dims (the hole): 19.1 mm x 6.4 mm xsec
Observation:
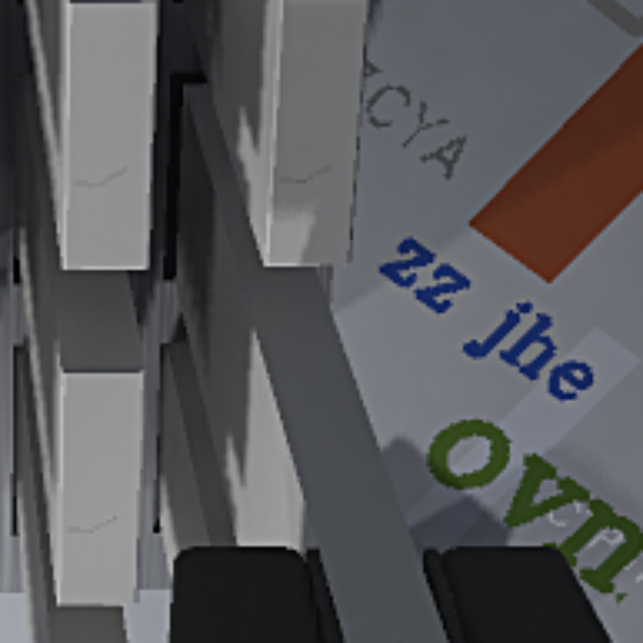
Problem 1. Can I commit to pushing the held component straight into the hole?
Yes. It's lined up and straight, so guide it straight in.

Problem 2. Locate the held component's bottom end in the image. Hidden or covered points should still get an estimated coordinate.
(211, 184)

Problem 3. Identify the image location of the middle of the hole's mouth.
(206, 177)

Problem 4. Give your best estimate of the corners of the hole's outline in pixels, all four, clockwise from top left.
(170, 71), (251, 69), (240, 280), (163, 281)

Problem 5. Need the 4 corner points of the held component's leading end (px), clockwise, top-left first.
(182, 83), (249, 82), (239, 280), (175, 282)

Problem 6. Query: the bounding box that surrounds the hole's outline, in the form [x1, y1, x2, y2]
[163, 69, 251, 281]

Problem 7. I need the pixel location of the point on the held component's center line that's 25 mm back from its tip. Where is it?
(261, 354)

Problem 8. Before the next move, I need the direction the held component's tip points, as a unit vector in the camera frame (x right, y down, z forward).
[-0.04, -0.38, 0.92]

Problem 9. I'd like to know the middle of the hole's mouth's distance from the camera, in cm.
18.2 cm

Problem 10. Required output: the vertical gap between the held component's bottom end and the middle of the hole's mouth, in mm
1.5 mm

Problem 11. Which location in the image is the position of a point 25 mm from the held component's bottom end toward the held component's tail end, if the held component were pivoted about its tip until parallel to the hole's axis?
(260, 354)

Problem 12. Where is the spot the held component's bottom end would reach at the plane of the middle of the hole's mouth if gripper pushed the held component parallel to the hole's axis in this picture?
(209, 175)

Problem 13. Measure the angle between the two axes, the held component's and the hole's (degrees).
0.2 degrees
